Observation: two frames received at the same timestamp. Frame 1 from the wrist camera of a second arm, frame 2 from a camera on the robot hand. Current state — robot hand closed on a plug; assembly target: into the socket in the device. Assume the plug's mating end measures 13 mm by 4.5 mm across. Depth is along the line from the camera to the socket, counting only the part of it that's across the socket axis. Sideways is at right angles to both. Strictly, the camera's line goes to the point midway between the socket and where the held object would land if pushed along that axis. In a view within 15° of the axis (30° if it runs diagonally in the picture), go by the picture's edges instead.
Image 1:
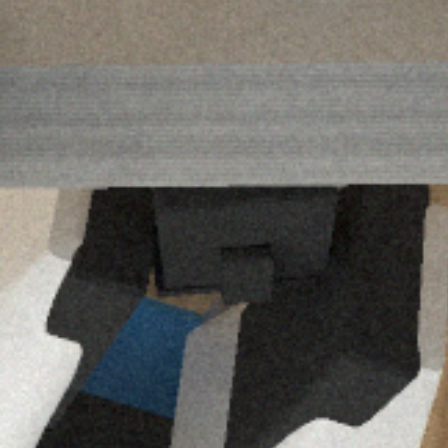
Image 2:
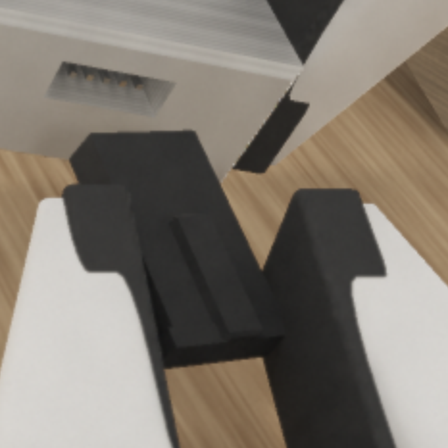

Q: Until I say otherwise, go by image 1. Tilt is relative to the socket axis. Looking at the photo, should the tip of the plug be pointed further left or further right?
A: It should be pointed further right.
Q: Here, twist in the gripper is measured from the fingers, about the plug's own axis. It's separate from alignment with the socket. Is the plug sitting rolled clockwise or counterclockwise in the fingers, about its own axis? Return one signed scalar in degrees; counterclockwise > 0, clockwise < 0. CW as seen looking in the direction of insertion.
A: -19
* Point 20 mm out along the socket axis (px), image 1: (211, 246)
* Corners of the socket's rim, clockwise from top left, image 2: (62, 61), (176, 82), (155, 117), (43, 97)
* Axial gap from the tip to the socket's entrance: 8.6 mm
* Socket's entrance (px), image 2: (110, 90)
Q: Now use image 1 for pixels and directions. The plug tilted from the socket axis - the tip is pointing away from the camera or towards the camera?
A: Towards
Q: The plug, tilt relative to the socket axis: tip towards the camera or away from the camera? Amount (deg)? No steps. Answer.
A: Towards, 17 degrees
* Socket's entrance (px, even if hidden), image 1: (268, 109)
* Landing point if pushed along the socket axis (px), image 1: (267, 112)
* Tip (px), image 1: (241, 174)
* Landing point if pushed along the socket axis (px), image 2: (110, 88)
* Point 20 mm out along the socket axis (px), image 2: (161, 224)
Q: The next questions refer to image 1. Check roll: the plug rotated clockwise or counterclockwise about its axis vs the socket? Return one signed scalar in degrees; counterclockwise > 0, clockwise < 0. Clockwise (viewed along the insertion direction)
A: 0
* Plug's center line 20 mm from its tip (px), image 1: (240, 248)
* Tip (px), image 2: (131, 142)
